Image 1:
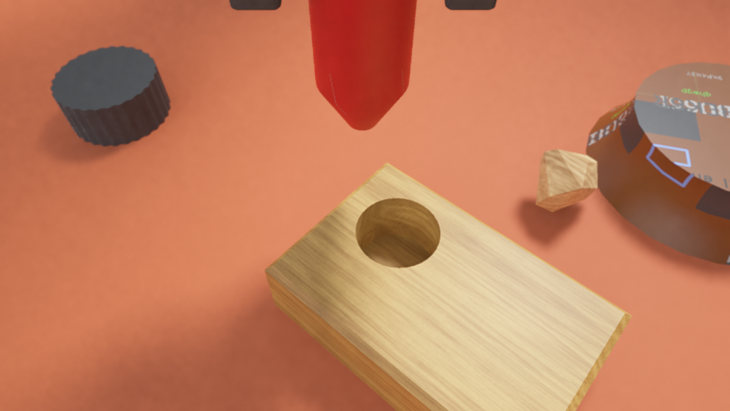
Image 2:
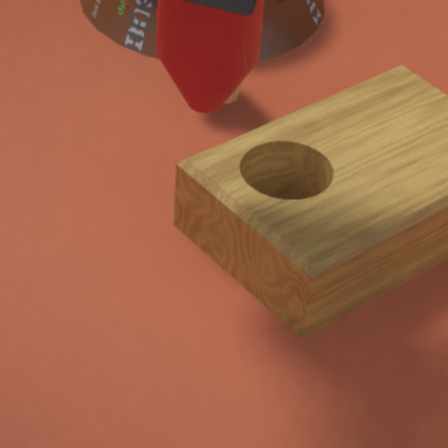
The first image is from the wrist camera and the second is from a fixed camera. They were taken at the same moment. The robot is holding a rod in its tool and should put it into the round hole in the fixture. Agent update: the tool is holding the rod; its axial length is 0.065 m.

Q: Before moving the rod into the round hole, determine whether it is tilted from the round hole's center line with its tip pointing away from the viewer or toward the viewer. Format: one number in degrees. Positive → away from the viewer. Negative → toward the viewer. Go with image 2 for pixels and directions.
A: 0
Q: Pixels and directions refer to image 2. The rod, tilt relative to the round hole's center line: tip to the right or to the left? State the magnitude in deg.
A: 0 degrees
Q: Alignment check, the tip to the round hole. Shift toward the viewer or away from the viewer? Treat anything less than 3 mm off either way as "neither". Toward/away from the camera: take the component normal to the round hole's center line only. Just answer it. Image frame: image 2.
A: Away
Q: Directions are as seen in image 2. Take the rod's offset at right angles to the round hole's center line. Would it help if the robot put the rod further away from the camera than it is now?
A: Yes
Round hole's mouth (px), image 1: (397, 231)
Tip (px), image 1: (362, 120)
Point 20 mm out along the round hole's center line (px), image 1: (401, 185)
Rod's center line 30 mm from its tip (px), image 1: (362, 19)
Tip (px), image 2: (204, 103)
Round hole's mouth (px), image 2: (286, 169)
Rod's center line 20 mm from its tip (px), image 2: (209, 27)
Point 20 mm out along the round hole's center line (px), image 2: (294, 103)
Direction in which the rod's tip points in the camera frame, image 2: [-0.08, 0.70, 0.71]
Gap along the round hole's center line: 0.0230 m
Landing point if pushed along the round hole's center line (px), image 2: (200, 180)
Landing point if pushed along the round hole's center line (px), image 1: (362, 176)
